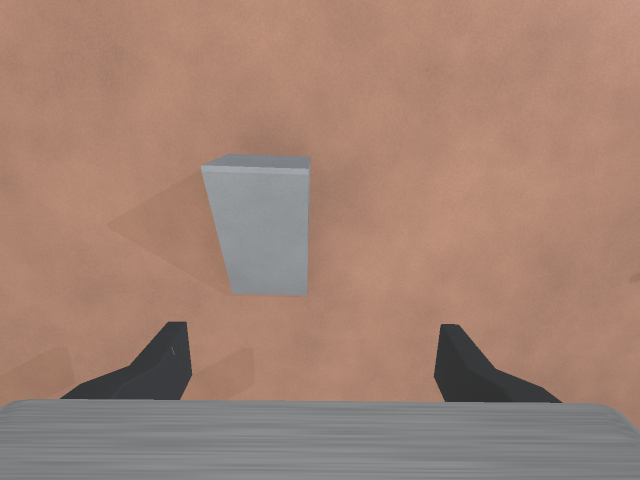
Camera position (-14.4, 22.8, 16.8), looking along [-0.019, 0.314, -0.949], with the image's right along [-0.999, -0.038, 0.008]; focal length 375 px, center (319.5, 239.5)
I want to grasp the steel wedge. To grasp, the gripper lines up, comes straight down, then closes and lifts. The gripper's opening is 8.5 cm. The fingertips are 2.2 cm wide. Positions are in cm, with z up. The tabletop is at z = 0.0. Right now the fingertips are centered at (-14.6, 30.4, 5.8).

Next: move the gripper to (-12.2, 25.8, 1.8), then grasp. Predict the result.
It's held firmly, and lifts cleanly.
